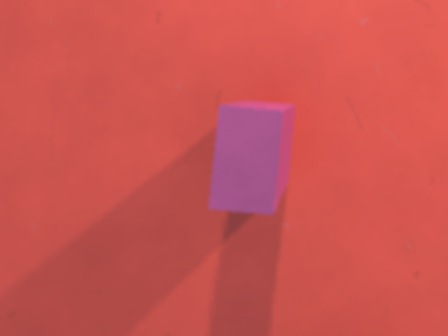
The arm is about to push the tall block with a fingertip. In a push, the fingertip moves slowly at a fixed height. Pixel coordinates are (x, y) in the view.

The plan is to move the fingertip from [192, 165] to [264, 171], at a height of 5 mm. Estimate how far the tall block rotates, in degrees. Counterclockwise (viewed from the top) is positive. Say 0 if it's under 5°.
48
